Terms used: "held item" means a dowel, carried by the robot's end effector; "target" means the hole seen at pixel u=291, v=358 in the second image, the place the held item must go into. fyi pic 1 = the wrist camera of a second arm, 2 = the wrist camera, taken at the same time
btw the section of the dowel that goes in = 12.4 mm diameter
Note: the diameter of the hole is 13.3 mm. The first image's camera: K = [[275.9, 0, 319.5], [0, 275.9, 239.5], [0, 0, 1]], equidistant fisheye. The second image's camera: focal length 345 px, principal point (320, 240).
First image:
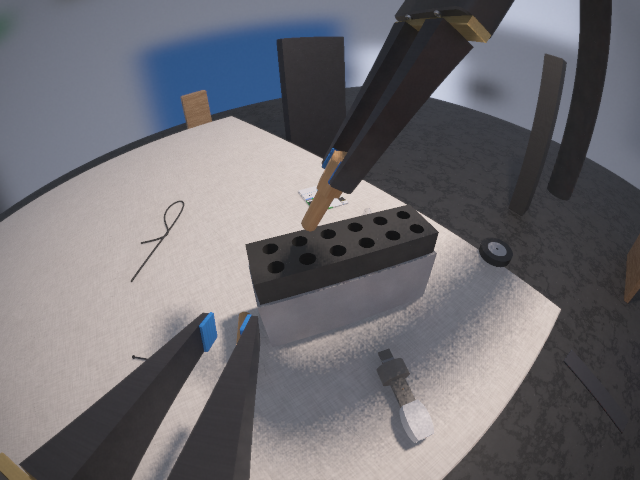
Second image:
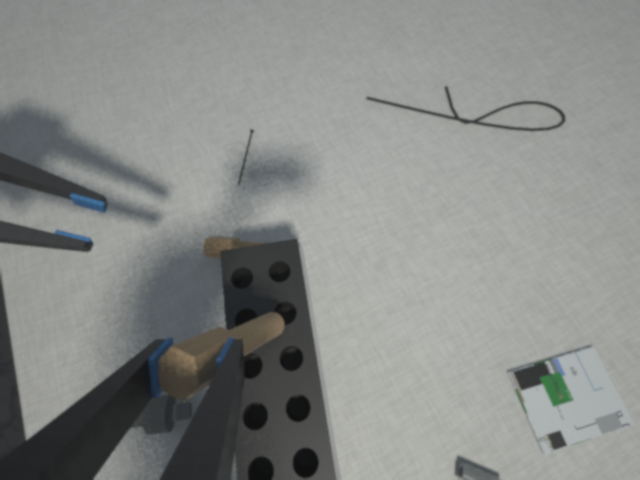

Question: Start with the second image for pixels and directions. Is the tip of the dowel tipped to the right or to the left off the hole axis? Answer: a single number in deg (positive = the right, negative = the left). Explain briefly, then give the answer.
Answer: Tip at (274, 323)
50 mm back along its center line: (214, 354)
If it were straight, that would be at (258, 307)
The difference has a component of 43.7 px to the left
At about 2.63 px/mm, that's 43.7 / 2.63 = 16.6 mm
Its tail end leans asin(16.6 / 50) = 19° that way, so its tip points to the right
So: +19

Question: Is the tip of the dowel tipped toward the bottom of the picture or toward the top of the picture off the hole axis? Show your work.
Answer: Tip at (274, 323)
50 mm back along its center line: (214, 354)
If it were straight, that would be at (258, 307)
The difference has a component of 46.2 px toward the bottom of the picture
At about 2.72 px/mm, that's 46.2 / 2.72 = 17.0 mm
Its tail end leans asin(17.0 / 50) = 20° that way, so its tip points toward the top of the picture
So: Up

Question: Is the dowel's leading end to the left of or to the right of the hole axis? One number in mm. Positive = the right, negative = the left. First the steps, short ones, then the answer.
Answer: Tip at (274, 323), hole at (291, 358)
Gap along the axis ≈ 17.5 mm
Pushed straight in, it lands at (278, 327)
Its miss has a component of 14.3 px to the left
Scale that way ≈ 1.8 px/mm
Offset = 14.3 / 1.8 = 7.9 mm
So: -7.9

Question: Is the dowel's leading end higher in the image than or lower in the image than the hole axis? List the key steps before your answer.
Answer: Tip at (274, 323), hole at (291, 358)
Gap along the axis ≈ 17.5 mm
Pushed straight in, it lands at (278, 327)
Its miss has a component of 30.7 px toward the top of the picture
Scale that way ≈ 1.88 px/mm
Offset = 30.7 / 1.88 = 16.3 mm
So: Higher
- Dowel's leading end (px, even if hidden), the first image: (308, 225)
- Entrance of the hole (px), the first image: (328, 233)
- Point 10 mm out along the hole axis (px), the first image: (327, 224)
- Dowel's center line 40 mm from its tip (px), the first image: (327, 191)
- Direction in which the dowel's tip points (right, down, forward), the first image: [-0.34, 0.52, 0.78]
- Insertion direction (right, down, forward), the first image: [0.05, 0.77, 0.64]
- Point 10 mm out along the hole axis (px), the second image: (289, 357)
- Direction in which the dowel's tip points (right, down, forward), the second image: [0.33, -0.01, 0.94]
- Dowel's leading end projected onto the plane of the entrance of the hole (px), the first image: (310, 242)
